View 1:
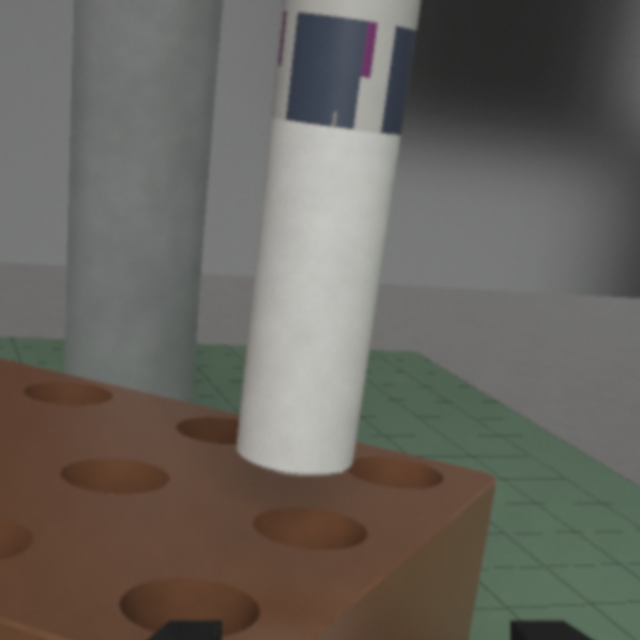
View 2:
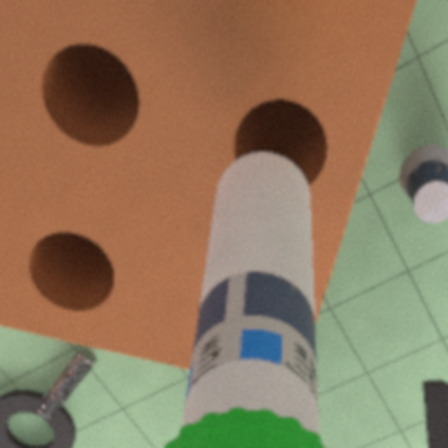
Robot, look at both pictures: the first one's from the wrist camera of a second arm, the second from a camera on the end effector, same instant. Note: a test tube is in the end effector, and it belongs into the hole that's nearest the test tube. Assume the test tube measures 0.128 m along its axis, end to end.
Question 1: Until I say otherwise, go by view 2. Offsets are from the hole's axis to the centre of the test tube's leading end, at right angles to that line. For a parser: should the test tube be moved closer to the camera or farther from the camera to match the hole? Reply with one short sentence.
It should be moved closer to the camera.
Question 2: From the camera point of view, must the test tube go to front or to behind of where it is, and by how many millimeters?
To front, 6.8 mm
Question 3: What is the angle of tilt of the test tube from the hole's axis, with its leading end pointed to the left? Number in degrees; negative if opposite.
1
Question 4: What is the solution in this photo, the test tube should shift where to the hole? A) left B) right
B
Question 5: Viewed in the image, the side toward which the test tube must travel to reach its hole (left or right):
Right
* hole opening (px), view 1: [310, 527]
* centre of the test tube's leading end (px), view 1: [294, 458]
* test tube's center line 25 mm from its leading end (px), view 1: [309, 336]
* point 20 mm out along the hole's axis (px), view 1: [320, 437]
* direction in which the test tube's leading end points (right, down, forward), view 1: [-0.13, 0.91, 0.39]
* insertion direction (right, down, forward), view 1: [-0.11, 0.92, 0.38]
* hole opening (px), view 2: [280, 148]
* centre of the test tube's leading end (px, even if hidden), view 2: [263, 198]
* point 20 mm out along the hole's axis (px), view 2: [278, 178]
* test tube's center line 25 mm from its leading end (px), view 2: [261, 242]
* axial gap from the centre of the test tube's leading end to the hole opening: 16.6 mm
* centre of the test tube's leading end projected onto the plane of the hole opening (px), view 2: [266, 173]
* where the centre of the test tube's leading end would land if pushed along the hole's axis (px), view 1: [286, 534]
